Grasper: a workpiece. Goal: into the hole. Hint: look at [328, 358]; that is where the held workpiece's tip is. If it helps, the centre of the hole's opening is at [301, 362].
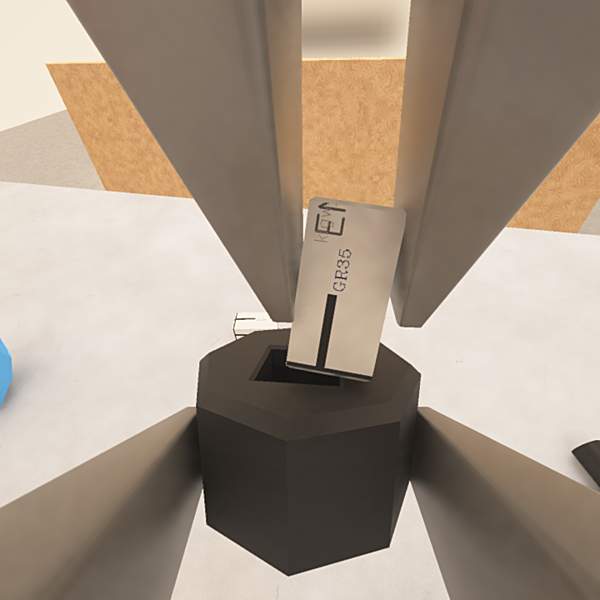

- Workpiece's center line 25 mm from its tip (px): [352, 226]
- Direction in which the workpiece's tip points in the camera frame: [-0.14, 0.96, 0.25]
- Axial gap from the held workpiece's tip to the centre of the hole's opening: 2 mm
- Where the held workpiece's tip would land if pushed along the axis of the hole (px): [328, 368]
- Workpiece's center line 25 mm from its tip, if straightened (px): [332, 225]

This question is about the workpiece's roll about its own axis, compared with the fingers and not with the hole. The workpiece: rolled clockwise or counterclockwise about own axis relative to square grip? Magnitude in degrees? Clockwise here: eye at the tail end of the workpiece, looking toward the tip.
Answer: 0°

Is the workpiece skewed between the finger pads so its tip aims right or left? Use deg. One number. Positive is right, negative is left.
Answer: -8

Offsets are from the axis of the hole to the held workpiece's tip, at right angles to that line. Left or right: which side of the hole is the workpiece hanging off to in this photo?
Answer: right

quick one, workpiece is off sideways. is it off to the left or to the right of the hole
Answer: to the right

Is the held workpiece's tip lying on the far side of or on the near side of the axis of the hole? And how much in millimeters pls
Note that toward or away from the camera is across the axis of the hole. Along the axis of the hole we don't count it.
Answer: Near side, 2 mm

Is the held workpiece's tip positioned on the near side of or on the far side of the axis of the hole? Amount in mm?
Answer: Near side, 2 mm

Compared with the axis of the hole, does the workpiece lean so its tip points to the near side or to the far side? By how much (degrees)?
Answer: 0°

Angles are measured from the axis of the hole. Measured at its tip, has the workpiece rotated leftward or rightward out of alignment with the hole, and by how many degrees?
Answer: Leftward, 8°

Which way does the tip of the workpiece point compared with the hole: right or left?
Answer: Left
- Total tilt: 8°
